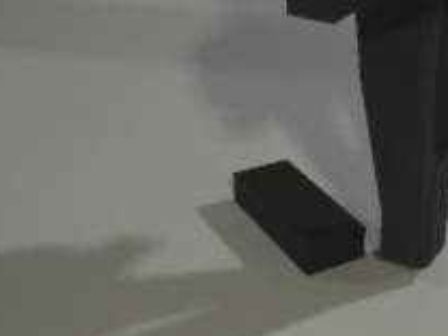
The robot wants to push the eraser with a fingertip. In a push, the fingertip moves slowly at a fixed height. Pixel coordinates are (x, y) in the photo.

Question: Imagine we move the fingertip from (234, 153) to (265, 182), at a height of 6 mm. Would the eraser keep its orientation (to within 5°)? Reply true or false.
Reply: true
